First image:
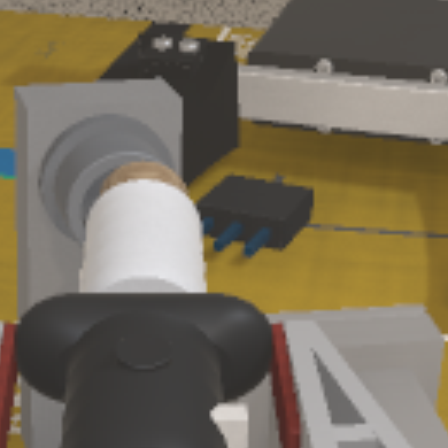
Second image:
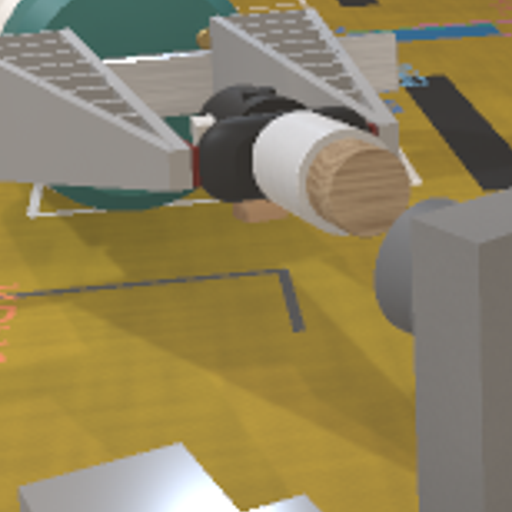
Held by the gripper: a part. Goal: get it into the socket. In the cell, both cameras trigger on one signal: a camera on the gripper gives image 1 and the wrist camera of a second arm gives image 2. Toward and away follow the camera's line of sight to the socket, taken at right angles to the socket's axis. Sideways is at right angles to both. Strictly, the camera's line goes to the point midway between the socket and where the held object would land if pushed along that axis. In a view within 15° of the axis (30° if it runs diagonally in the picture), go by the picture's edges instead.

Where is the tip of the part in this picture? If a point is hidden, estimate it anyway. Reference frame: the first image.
(143, 198)

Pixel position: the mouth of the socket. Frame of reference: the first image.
(124, 208)

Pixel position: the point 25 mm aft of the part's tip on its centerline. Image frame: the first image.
(143, 291)

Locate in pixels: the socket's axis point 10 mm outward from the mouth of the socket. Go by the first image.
(141, 232)

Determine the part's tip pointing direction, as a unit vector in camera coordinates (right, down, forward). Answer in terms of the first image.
[0.00, -0.27, 0.96]

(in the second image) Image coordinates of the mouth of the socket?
(426, 264)

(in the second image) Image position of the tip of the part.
(370, 192)

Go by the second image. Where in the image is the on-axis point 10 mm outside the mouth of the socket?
(381, 245)

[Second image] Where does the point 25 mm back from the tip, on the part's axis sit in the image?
(311, 165)

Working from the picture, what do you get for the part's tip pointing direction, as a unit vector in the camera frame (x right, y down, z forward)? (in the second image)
[0.40, 0.02, -0.92]

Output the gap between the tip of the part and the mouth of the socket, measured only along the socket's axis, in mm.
13.1

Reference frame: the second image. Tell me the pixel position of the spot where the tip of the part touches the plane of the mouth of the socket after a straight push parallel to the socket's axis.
(428, 215)

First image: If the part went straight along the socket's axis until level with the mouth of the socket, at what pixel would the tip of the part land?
(121, 167)

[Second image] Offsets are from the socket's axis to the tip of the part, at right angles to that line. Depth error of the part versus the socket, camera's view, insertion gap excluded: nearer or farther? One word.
nearer

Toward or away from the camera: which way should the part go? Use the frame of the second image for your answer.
Away from the camera

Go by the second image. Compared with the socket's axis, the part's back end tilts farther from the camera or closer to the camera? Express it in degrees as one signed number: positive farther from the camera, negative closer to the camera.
16
